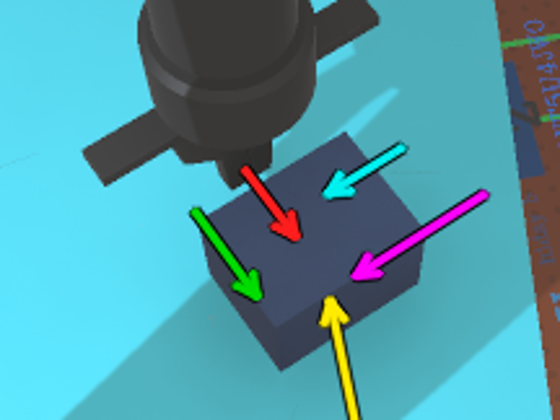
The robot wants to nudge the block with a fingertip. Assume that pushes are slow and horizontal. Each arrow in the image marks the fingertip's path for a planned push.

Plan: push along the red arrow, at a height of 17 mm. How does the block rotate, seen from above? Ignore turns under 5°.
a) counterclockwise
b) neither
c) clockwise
b
